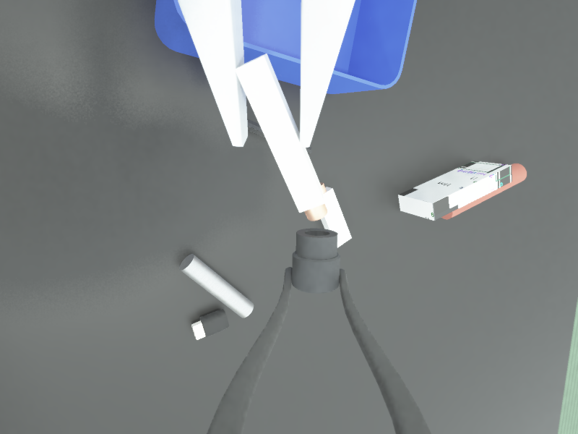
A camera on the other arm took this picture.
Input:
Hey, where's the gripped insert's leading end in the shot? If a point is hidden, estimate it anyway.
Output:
(317, 215)
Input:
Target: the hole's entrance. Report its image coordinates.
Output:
(317, 232)
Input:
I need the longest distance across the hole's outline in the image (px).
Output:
24
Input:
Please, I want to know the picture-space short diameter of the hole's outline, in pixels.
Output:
5
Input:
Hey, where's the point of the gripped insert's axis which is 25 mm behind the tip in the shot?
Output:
(295, 163)
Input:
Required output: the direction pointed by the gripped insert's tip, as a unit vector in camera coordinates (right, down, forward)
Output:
[0.39, 0.83, 0.41]
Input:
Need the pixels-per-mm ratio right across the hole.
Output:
2.3
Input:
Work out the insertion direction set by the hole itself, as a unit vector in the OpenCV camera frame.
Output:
[-0.02, 0.98, 0.20]
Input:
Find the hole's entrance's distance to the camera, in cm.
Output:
16.6 cm
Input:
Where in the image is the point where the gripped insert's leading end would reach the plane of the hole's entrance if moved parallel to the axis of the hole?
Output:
(317, 233)
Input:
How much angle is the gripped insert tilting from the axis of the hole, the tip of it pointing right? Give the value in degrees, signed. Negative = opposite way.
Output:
23
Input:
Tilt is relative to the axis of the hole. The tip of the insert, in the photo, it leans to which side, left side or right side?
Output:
right
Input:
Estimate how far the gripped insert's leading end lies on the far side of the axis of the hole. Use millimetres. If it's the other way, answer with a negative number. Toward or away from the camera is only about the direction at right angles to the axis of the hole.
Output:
-1
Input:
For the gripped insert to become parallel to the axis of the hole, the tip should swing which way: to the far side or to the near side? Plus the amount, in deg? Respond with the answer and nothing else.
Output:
17 degrees to the near side
